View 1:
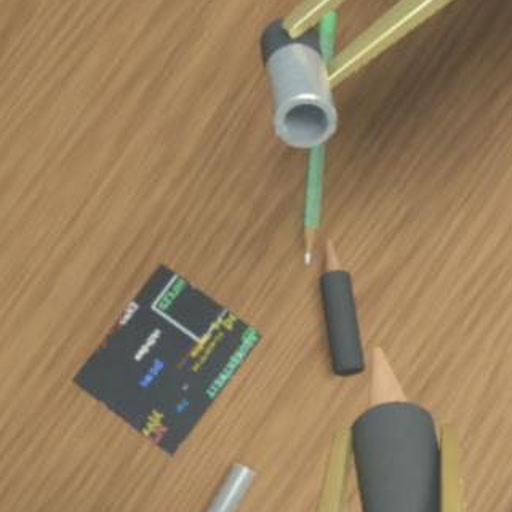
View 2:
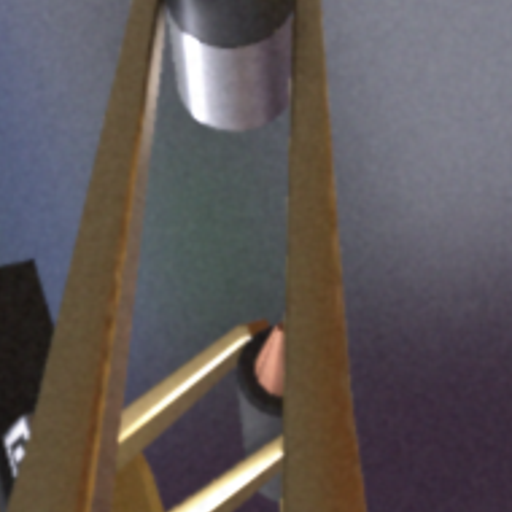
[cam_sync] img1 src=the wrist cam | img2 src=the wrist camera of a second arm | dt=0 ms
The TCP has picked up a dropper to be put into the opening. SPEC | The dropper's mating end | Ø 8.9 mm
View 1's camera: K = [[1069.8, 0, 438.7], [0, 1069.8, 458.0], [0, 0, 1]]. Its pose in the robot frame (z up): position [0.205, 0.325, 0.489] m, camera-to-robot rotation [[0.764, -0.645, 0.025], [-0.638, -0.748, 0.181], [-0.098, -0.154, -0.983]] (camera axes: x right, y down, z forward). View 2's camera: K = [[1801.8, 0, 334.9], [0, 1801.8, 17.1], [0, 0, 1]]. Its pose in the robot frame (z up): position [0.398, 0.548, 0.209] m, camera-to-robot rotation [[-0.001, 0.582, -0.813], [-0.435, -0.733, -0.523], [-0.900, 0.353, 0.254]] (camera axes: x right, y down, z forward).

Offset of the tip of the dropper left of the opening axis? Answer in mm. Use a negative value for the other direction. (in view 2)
-3.5

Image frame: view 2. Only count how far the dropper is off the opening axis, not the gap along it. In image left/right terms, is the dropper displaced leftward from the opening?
No

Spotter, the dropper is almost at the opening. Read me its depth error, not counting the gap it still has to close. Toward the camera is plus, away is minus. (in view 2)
+3.9 mm

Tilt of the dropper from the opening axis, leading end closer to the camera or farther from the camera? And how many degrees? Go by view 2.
closer, 1.3 degrees
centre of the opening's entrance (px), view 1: (305, 123)
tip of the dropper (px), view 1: (377, 350)
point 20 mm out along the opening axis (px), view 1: (318, 183)
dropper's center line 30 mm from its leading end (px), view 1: (402, 483)
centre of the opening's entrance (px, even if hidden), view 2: (238, 78)
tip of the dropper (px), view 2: (283, 326)
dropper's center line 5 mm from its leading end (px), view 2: (283, 339)
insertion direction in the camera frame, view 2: [0.00, -0.53, -0.85]
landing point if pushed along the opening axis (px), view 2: (270, 106)
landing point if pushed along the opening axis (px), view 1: (328, 128)

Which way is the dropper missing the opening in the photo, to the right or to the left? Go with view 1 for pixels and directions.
It's missing it to the right.

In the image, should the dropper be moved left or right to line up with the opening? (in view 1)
Left
